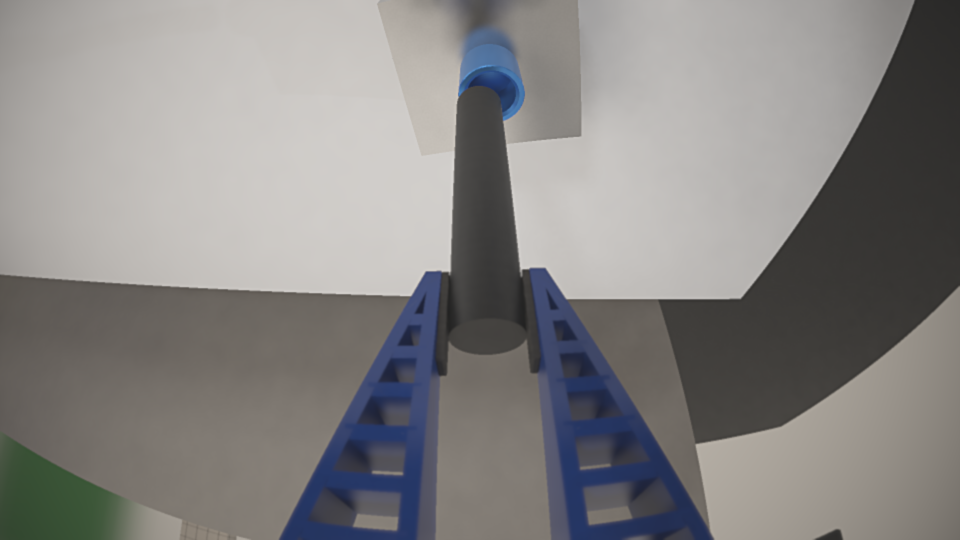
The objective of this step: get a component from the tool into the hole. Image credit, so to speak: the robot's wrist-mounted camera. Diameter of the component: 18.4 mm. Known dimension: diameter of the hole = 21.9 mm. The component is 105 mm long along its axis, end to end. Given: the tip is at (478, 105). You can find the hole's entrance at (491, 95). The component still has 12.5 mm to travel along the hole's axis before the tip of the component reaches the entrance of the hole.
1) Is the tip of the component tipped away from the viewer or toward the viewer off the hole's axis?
toward
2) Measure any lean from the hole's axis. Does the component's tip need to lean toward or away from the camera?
It needs to lean away from the camera.
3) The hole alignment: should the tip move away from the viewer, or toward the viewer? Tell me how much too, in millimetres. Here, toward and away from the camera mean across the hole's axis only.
2 mm away
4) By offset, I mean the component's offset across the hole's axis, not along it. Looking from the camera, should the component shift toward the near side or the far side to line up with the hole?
Far side
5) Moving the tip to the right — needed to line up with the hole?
yes
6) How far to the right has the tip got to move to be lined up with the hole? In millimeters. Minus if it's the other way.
6
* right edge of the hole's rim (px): (516, 94)
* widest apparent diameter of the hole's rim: 50 px
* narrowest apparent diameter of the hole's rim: 43 px
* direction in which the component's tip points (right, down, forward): [-0.02, -0.79, 0.61]
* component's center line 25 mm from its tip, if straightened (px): (479, 136)
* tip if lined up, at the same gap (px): (492, 108)
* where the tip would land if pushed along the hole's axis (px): (478, 92)
